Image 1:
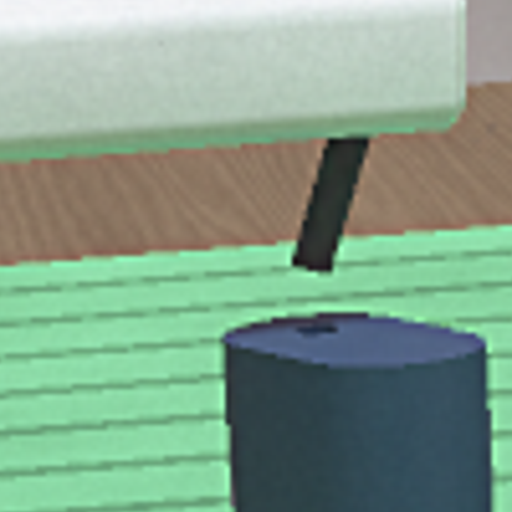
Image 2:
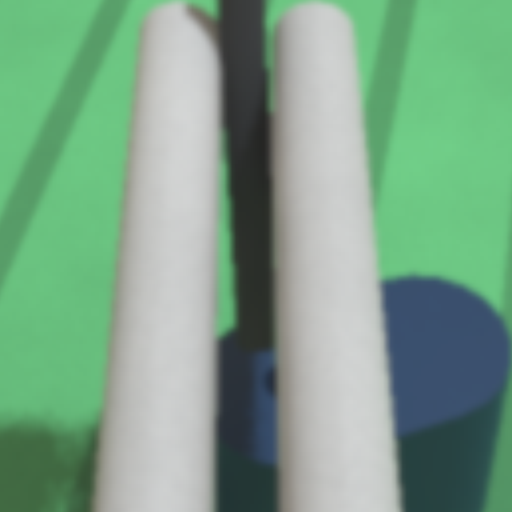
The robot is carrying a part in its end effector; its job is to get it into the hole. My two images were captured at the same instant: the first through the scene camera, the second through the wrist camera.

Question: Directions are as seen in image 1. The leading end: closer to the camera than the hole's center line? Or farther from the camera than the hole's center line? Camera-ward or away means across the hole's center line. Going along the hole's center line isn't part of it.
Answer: farther
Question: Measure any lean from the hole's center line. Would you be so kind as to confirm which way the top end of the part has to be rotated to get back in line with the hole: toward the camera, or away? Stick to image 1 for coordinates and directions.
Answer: Toward
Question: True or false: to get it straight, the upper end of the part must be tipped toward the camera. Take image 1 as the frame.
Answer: True
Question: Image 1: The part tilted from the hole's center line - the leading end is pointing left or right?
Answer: left
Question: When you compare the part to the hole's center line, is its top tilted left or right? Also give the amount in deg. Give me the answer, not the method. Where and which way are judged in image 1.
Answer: 20 degrees right
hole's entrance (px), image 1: [316, 330]
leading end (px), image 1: [310, 269]
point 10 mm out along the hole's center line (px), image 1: [311, 229]
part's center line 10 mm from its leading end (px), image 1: [339, 171]
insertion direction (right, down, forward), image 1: [0.08, 0.94, 0.34]
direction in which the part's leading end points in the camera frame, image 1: [-0.27, 0.93, 0.23]
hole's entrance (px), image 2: [286, 381]
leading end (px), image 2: [258, 341]
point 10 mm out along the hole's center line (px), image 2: [285, 312]
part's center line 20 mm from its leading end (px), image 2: [247, 136]
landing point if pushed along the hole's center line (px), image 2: [259, 378]
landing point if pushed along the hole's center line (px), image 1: [313, 325]
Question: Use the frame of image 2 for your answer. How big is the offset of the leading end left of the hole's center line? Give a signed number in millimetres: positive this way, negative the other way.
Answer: 2.5
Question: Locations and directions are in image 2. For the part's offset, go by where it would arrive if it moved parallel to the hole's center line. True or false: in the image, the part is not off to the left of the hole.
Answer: False
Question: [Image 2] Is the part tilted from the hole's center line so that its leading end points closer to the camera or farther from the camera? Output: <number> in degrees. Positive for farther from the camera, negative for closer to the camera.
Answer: -21
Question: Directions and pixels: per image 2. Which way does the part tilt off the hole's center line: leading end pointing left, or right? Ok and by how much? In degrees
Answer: 1 degree right
